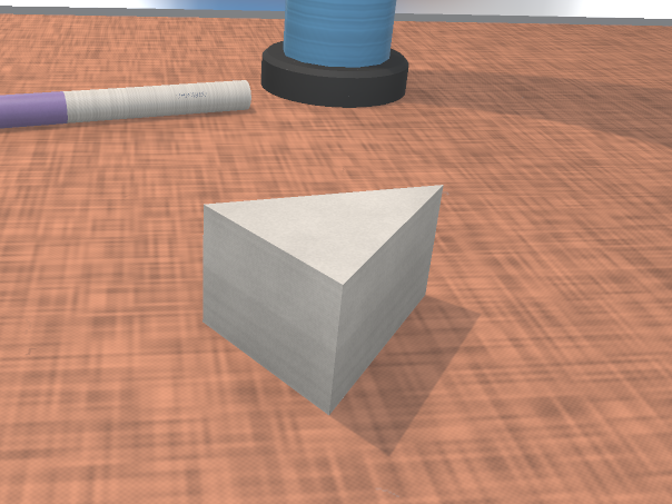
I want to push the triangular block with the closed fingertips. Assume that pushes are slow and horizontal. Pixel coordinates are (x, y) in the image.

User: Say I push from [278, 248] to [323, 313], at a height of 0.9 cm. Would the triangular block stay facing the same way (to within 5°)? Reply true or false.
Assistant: true
